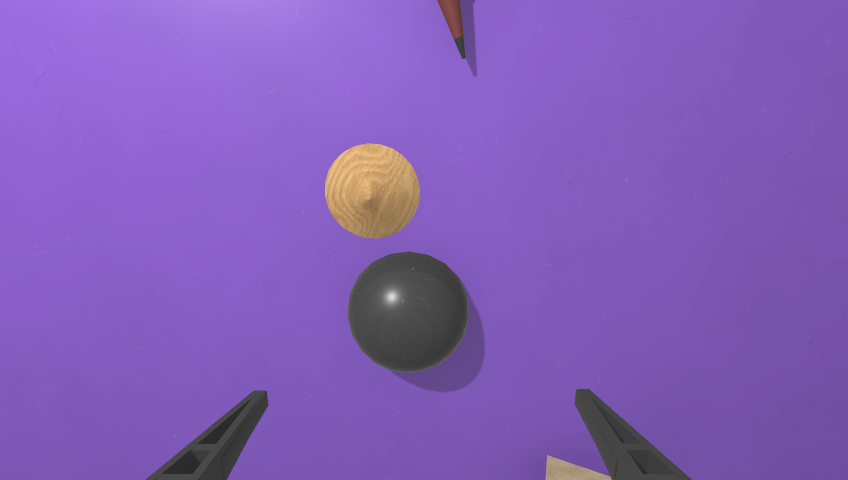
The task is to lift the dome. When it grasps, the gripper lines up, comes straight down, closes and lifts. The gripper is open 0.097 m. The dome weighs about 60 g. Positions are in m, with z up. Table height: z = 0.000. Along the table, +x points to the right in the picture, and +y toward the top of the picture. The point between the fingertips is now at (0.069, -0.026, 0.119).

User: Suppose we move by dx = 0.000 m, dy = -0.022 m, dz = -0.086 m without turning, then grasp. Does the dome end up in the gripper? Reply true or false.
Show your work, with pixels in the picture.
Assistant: Open fingertips: (333, 335) and (517, 334)
Their height above the table: 0.033 m
Way in: clear.
The fingers overlap it by 0.003 m from their tips.
They meet a corner or a slope.
That's too steep for friction to hold.
Answer: false
